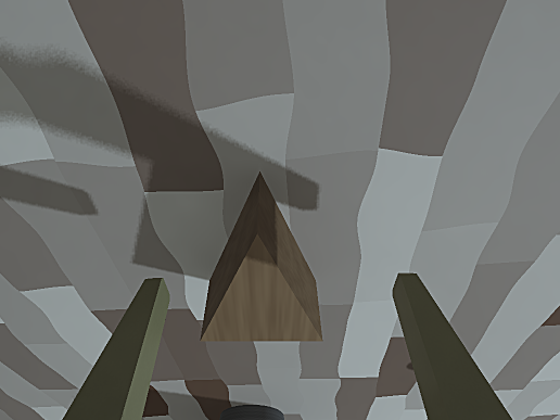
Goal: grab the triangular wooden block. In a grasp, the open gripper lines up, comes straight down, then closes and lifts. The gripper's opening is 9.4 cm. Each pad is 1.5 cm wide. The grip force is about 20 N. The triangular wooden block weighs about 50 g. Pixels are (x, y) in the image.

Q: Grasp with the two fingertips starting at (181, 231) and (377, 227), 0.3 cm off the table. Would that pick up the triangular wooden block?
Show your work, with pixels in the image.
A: Way in: clear.
The fingers overlap it by 3.4 cm from their tips.
Width at the pads: 3.0 cm
Once gripped, the pads press on it about 20° from head-on.
Weight: about 50 g
Center of mass: (261, 279), 1.8 cm horizontally from the middle of where it's gripped
The pads can hold that.
Answer: Yes
